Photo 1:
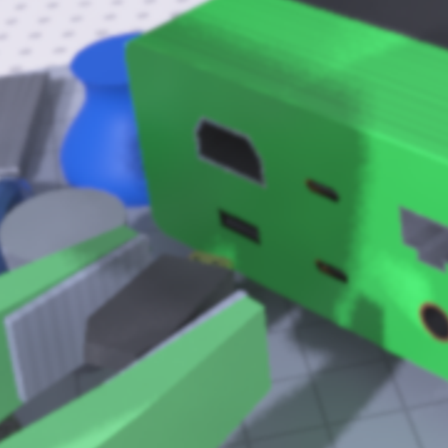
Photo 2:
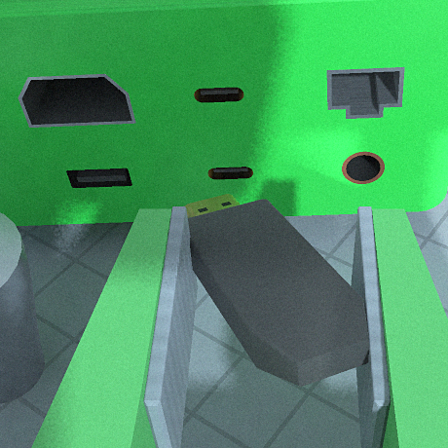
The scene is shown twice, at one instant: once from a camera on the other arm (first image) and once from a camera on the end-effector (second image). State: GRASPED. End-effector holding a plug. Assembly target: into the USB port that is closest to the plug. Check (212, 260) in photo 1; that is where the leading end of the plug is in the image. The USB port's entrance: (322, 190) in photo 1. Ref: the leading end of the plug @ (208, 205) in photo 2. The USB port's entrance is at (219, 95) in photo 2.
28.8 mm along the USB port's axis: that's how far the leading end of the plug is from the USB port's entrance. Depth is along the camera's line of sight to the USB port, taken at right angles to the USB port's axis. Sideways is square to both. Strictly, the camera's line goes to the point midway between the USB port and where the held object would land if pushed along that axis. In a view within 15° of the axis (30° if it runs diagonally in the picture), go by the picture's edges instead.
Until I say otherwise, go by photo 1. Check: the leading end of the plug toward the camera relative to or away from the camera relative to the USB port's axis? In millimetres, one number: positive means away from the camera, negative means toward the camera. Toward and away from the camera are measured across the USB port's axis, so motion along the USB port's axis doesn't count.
-1
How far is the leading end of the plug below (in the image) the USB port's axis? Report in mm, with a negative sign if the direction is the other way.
0
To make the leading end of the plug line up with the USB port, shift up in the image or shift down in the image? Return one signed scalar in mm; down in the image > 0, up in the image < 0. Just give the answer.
0
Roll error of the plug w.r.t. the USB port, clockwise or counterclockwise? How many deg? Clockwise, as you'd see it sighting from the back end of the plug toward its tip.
3 deg clockwise
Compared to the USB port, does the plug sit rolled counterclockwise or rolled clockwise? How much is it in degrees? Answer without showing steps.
3 deg clockwise
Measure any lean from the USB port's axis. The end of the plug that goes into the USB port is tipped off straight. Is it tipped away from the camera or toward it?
away
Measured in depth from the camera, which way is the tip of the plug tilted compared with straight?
Away from the camera
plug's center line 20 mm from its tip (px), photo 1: (167, 303)
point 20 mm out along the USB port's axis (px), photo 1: (247, 240)
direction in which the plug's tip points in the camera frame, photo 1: [0.37, -0.17, 0.91]
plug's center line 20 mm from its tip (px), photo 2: (257, 267)
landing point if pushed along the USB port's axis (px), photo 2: (220, 92)
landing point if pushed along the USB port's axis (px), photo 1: (323, 188)
